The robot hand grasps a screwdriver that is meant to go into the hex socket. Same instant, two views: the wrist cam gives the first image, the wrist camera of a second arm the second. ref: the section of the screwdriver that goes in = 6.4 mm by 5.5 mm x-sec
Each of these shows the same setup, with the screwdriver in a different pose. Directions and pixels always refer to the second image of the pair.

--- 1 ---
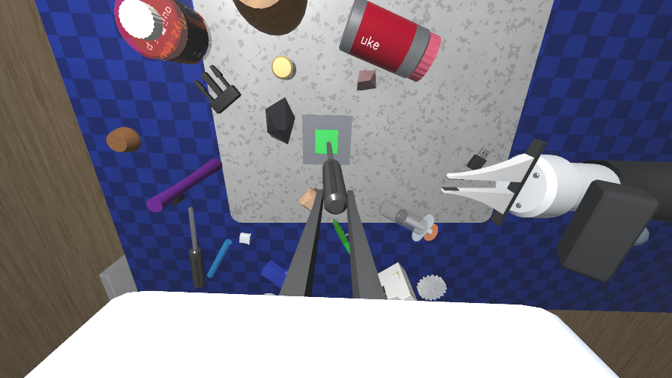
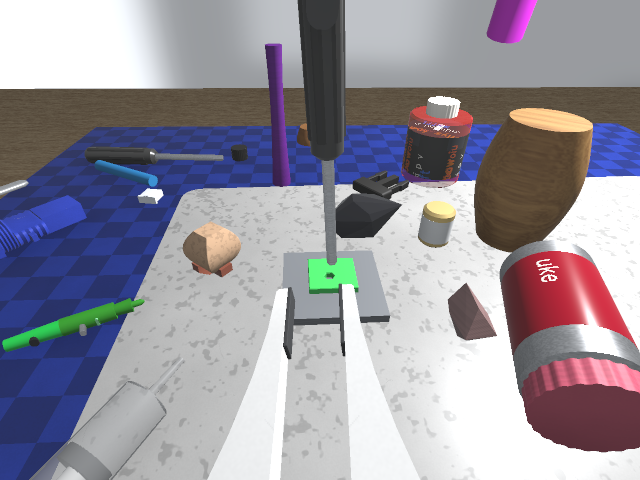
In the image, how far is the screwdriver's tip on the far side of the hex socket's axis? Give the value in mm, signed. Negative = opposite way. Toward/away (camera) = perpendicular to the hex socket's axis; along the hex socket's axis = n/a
0
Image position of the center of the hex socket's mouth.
[329, 275]
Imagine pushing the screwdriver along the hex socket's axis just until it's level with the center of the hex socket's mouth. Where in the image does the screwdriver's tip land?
[331, 275]

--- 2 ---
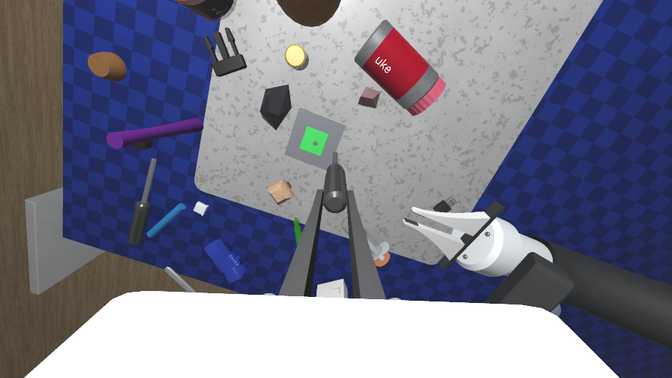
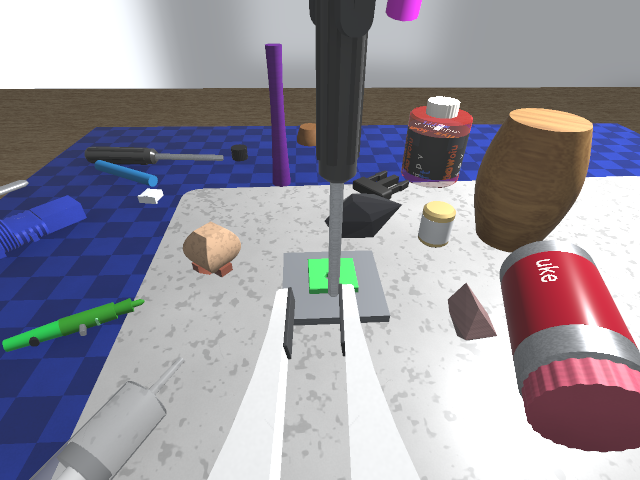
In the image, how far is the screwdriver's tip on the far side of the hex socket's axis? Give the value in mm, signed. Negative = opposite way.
-28
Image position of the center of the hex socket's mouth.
[329, 275]
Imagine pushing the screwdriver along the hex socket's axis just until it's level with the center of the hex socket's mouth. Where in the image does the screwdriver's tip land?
[332, 307]

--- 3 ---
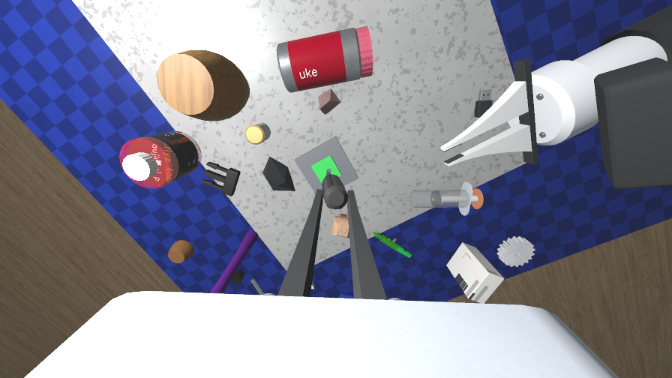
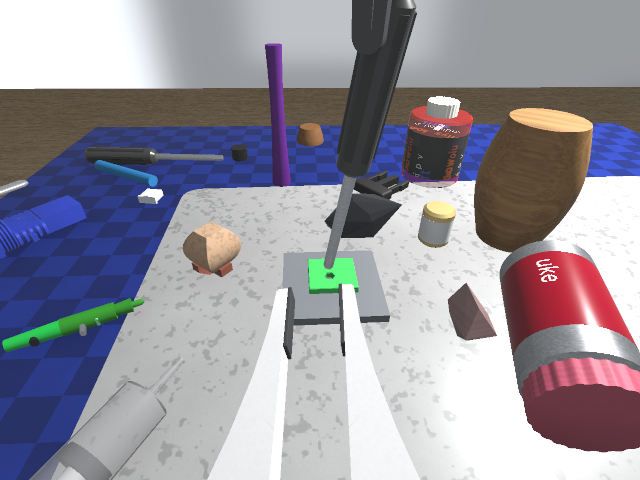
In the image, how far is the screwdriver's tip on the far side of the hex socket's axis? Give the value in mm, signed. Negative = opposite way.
1
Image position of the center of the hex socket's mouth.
[329, 275]
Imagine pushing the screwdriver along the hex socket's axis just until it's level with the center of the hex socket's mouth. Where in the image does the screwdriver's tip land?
[327, 274]

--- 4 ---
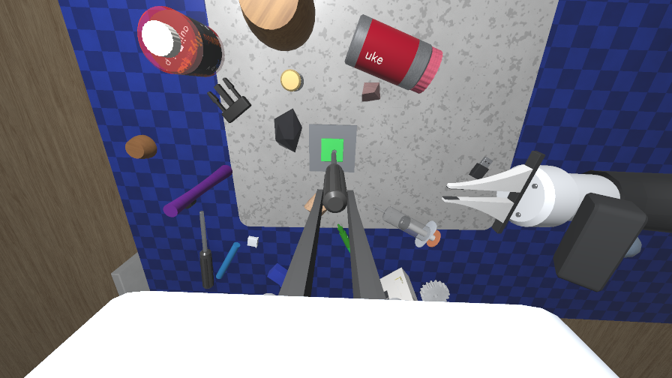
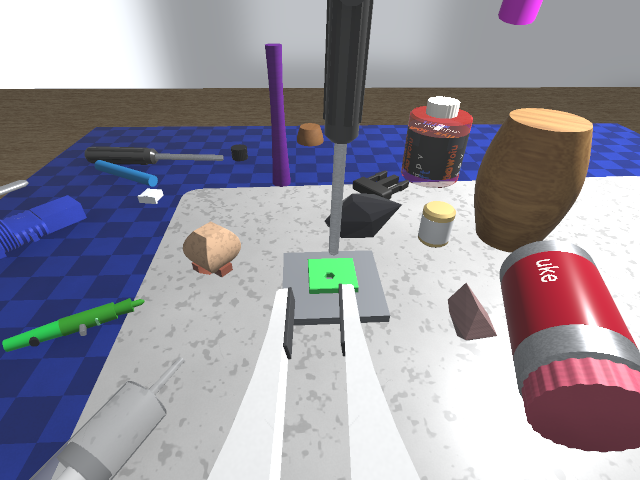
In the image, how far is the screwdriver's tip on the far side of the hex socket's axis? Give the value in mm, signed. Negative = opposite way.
1
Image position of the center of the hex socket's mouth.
[329, 275]
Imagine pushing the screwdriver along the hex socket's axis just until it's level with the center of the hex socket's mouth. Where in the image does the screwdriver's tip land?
[332, 274]
